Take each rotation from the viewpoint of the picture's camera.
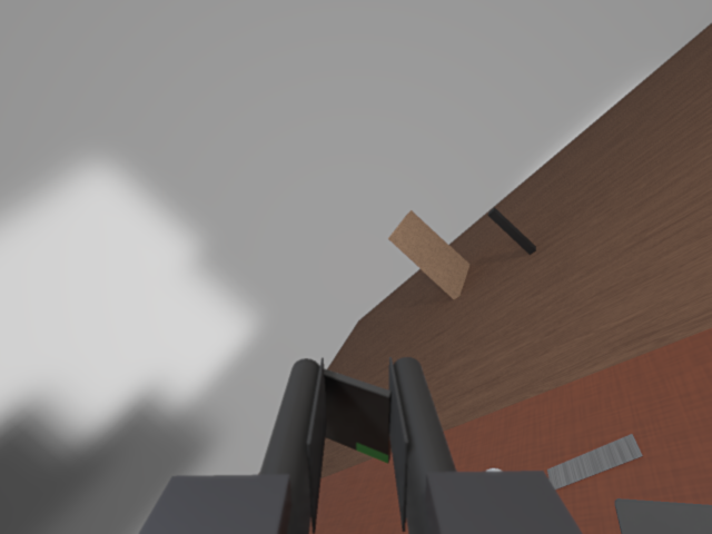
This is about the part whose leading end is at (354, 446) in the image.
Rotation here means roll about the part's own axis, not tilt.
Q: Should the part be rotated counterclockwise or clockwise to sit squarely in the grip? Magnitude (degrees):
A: counterclockwise, 25.0°
